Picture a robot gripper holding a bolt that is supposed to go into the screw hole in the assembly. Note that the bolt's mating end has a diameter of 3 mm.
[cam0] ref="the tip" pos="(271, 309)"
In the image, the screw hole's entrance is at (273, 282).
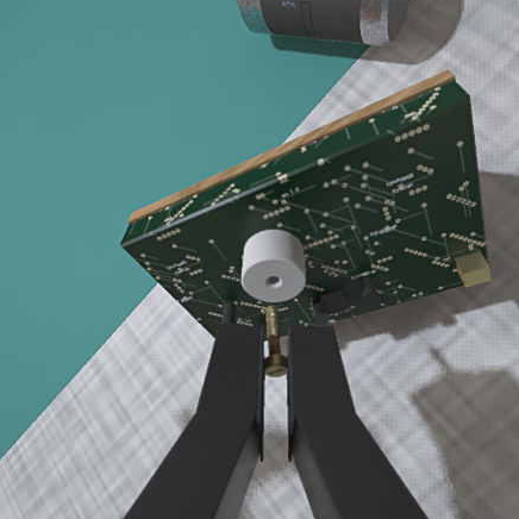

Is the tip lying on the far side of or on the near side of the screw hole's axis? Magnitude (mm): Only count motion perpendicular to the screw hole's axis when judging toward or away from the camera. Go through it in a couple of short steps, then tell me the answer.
Tip at (271, 309), screw hole at (273, 282)
Gap along the axis ≈ 7.9 mm
Pushed straight in, it lands at (271, 287)
Its miss has a component of 4.9 px to the far side
Scale that way ≈ 2.51 px/mm
Offset = 4.9 / 2.51 = 2.0 mm
Final answer: 2.0 mm to the far side
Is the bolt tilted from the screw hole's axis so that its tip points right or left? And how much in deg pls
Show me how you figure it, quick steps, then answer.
Tip at (271, 309)
10 mm back along its center line: (273, 341)
If it were straight, that would be at (270, 341)
The difference has a component of 3.0 px right
At about 4.14 px/mm, that's 3.0 / 4.14 = 0.7 mm
Its tail end leans asin(0.7 / 10) = 4° that way, so its tip points left
Final answer: 4 deg left
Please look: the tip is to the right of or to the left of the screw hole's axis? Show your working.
Tip at (271, 309), screw hole at (273, 282)
Gap along the axis ≈ 7.9 mm
Pushed straight in, it lands at (271, 287)
Its miss has a component of 2.2 px left
Scale that way ≈ 3.65 px/mm
Offset = 2.2 / 3.65 = 0.6 mm
Final answer: Left
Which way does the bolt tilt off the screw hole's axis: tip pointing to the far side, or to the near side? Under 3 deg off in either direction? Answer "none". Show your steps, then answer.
If it were straight, the bolt would be seen about 50° from end-on
It's seen about 50° from end-on
Its tail end leans 50 - 50 = 0°
Final answer: none
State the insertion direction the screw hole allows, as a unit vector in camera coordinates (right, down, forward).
[0.00, -0.70, 0.72]
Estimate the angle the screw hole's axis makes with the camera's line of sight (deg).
46
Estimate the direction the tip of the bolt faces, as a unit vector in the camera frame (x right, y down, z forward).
[-0.07, -0.69, 0.72]
